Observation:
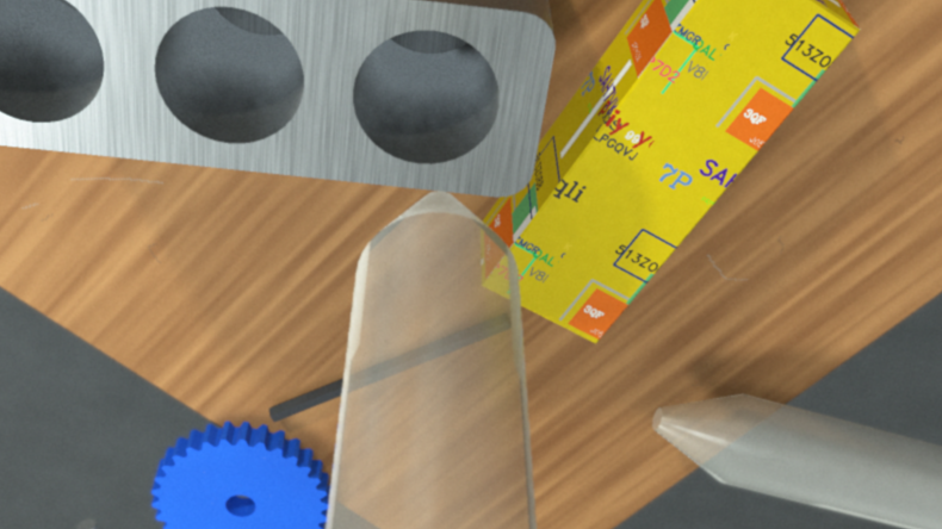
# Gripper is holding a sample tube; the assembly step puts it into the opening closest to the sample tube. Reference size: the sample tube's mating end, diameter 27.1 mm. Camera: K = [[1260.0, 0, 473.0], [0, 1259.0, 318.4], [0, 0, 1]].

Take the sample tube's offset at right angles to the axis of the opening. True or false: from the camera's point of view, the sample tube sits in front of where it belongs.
False

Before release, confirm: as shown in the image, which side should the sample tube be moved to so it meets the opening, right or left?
Left

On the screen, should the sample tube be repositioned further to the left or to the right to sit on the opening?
It should be repositioned further to the left.

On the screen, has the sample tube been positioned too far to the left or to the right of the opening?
It has been positioned too far to the right.
